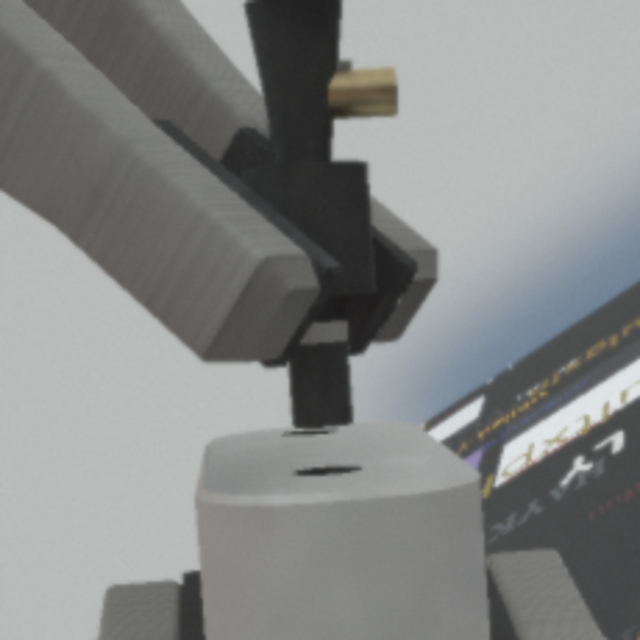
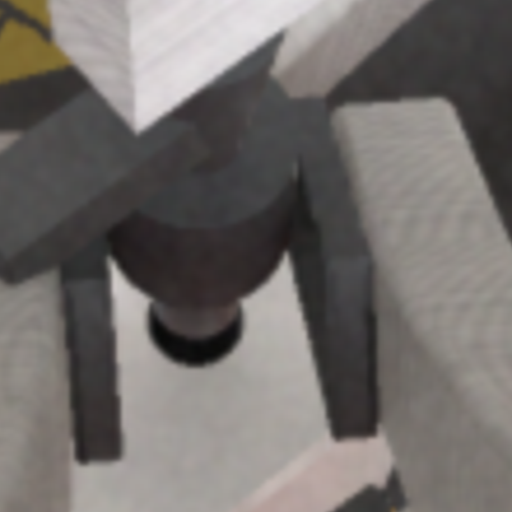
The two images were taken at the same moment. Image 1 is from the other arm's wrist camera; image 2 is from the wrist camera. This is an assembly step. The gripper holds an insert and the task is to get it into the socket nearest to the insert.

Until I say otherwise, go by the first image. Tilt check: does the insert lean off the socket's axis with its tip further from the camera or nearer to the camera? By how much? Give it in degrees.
0°

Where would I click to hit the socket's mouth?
(327, 470)

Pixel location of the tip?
(323, 425)

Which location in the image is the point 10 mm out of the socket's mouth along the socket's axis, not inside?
(318, 339)

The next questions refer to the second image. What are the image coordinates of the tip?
(196, 297)

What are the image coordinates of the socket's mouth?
(195, 320)

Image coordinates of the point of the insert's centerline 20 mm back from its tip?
(199, 132)

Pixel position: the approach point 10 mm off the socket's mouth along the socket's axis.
(197, 246)

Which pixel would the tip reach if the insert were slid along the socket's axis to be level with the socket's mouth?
(195, 322)

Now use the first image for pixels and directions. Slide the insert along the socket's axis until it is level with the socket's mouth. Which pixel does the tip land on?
(326, 470)
